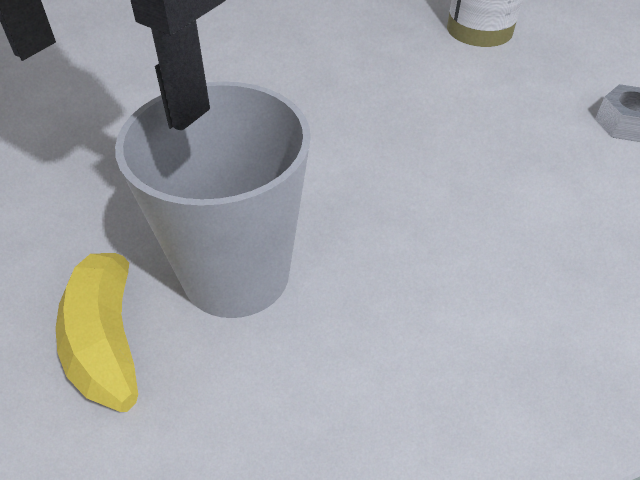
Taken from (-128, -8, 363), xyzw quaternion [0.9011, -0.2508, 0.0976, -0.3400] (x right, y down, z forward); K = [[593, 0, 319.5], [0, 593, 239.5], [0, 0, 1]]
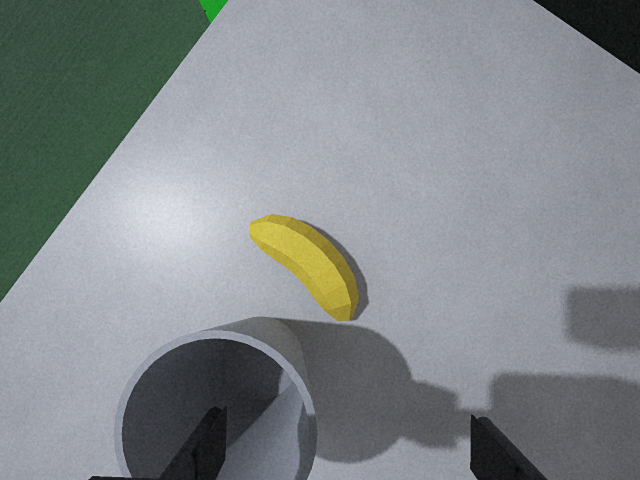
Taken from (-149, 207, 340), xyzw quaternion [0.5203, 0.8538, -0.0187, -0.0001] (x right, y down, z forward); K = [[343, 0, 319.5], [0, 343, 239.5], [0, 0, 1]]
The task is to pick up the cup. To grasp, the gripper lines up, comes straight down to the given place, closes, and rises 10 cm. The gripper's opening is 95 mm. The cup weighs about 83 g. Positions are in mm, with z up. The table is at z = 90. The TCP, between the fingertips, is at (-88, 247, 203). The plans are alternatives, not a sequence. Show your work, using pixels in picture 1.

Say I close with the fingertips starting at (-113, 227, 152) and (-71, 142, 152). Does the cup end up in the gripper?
Open fingertips: (100, 204) and (252, 288)
Their height above the table: 62 mm
Way in: clear.
The fingers overlap it by 39 mm from their tips.
They meet a corner or a slope.
That's too steep for friction to hold.
Answer: No

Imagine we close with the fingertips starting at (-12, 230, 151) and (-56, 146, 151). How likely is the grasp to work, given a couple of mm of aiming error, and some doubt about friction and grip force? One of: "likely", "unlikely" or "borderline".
Open fingertips: (274, 137) and (277, 270)
Their height above the table: 61 mm
Way in: clear.
The fingers overlap it by 40 mm from their tips.
Width at the pads: 78 mm
Once gripped, the pads press on it about 20° from head-on.
Weight: about 83 g
Center of mass: (227, 217), 28 mm horizontally from the middle of where it's gripped
The pads can hold that.
Answer: likely

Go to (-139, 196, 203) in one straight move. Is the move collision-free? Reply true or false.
Path of the gripper's tip: (108, 82) to (20, 184)
Height above the table: 113 mm to 113 mm
Nothing is in the way.
Answer: true
